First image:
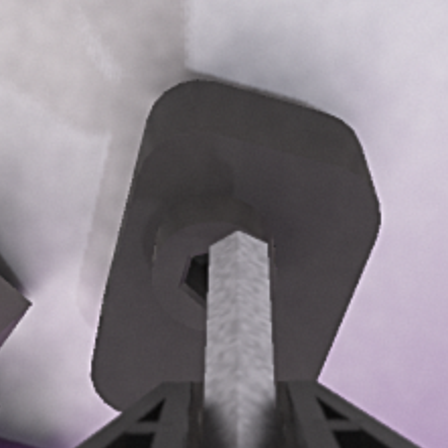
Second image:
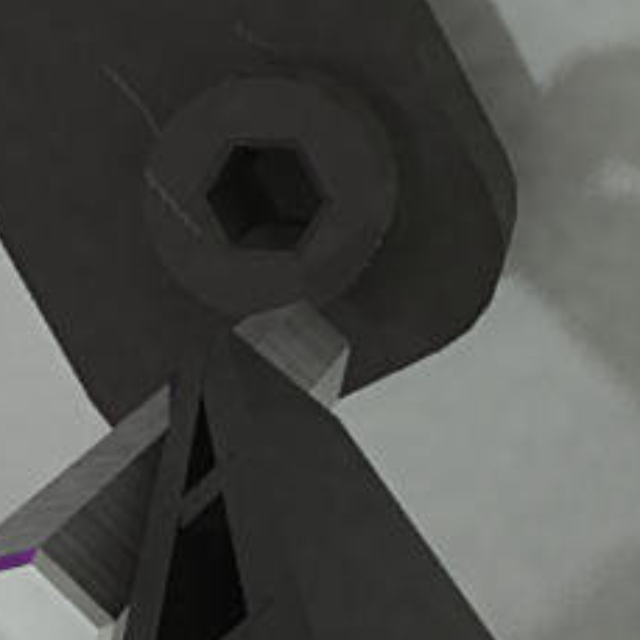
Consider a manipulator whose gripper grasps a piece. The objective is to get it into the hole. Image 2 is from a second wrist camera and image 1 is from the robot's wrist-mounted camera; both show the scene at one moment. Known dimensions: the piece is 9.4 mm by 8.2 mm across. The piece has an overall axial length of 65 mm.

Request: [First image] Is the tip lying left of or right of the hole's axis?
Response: Right
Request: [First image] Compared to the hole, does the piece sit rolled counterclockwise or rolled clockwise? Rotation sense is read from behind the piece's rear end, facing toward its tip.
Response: Counterclockwise
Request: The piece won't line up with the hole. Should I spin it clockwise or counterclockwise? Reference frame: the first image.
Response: Spin it 19° clockwise.
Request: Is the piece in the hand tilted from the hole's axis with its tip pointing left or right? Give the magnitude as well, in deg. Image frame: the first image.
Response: Right, 1°
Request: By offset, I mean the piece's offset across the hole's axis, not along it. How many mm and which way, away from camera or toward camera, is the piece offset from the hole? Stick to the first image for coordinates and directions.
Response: 10.2 mm toward the camera.
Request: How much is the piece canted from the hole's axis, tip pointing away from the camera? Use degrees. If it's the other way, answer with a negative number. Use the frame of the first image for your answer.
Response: -4
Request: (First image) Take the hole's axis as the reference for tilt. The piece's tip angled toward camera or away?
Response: toward
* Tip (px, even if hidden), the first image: [239, 257]
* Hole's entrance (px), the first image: [214, 278]
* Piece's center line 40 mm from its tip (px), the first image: [240, 445]
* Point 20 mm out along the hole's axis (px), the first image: [213, 347]
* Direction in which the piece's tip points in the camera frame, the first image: [0.01, -0.65, 0.76]
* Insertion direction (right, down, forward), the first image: [0.00, -0.60, 0.80]
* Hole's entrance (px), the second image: [261, 200]
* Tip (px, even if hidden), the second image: [294, 358]
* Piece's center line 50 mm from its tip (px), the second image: [108, 550]
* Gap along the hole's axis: 12.0 mm
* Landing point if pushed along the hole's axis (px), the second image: [317, 321]
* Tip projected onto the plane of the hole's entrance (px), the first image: [237, 219]
